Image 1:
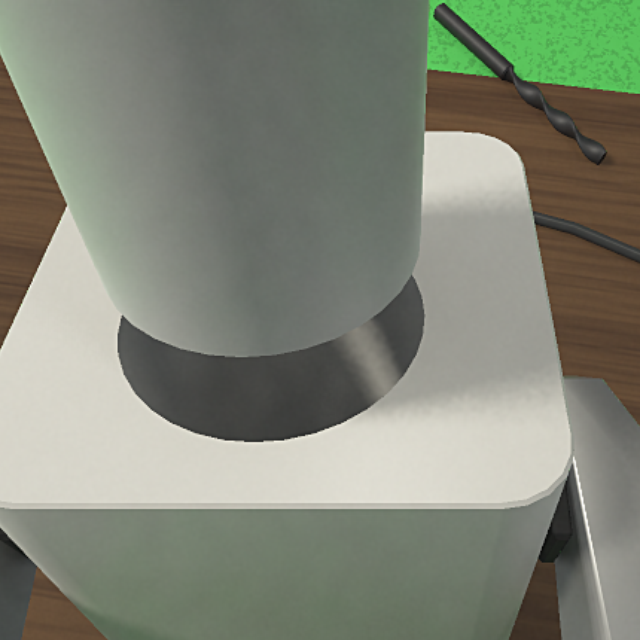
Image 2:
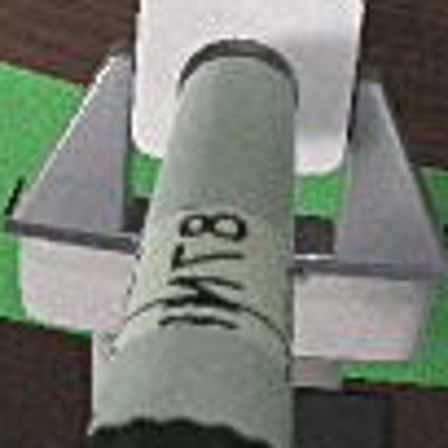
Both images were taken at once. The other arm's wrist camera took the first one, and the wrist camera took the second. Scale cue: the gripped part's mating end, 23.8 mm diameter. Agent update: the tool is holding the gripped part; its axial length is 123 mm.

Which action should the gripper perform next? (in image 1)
It's lined up and straight, so push it straight in.
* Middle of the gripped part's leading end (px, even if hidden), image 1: (264, 246)
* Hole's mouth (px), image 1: (273, 315)
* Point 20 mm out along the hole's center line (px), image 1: (228, 93)
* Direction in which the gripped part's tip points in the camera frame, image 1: [0.00, 0.63, 0.78]
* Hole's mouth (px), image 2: (238, 93)
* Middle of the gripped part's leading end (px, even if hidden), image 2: (237, 107)
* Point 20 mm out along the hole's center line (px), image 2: (231, 135)
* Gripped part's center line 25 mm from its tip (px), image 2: (229, 163)
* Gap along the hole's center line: 7.3 mm
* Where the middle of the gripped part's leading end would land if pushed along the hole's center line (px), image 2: (240, 92)
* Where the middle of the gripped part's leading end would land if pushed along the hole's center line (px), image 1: (277, 312)
